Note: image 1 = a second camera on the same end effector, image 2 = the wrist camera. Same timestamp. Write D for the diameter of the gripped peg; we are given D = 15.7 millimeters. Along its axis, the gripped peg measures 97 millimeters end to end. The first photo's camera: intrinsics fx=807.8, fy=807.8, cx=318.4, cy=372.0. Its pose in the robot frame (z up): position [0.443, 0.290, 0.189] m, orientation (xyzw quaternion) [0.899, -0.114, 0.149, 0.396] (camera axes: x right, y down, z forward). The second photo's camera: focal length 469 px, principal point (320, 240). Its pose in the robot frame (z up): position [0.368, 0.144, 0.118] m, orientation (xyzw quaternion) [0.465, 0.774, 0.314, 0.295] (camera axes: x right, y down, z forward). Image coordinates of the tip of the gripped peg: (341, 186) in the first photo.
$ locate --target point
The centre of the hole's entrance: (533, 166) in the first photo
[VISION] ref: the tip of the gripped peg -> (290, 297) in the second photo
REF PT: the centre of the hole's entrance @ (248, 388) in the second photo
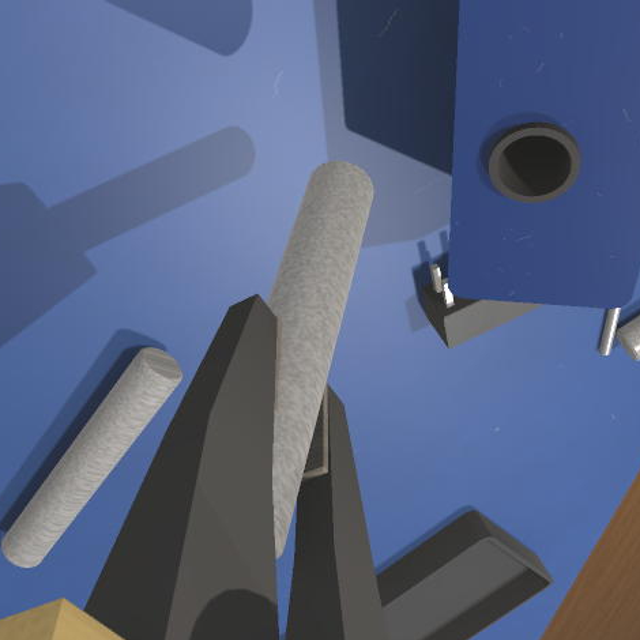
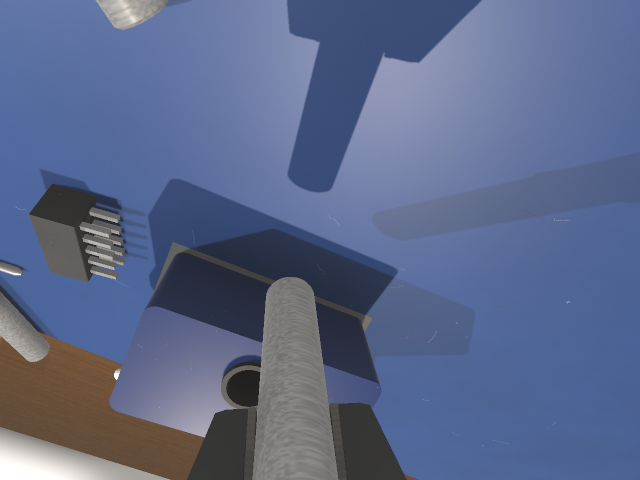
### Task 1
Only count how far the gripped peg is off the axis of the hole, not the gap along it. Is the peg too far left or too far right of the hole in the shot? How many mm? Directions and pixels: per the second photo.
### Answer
Right, 12.6 mm
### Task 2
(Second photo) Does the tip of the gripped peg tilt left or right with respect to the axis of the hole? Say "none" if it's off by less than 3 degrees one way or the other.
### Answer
none
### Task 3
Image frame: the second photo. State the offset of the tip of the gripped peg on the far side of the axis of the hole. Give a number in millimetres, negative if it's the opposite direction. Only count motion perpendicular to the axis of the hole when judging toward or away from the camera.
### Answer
-42.4
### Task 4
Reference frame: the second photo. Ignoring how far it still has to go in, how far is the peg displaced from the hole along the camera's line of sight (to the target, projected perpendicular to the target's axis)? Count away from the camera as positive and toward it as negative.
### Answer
-42.4 mm
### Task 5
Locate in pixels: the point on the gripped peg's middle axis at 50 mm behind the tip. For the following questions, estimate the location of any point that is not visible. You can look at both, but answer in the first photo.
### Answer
(296, 336)
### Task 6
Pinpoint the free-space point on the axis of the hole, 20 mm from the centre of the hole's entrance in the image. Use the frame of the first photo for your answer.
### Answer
(531, 221)
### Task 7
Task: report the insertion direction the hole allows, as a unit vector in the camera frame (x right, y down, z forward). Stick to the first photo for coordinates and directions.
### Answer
[0.20, -0.75, 0.64]
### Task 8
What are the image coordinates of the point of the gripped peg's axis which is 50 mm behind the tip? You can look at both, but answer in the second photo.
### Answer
(293, 400)
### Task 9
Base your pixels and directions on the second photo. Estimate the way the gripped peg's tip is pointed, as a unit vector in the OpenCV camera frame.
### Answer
[-0.07, -0.36, 0.93]
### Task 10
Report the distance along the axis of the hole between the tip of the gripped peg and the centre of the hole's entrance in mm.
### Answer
7.2 mm
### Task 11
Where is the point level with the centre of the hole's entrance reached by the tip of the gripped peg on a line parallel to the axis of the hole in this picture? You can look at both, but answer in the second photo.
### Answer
(289, 287)
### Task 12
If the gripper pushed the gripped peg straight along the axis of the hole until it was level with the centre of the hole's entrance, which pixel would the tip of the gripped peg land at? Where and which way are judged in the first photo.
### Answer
(346, 168)
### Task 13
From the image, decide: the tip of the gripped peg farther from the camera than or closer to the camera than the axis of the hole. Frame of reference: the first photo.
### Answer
Farther
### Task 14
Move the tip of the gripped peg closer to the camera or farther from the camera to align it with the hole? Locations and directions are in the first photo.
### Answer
Closer
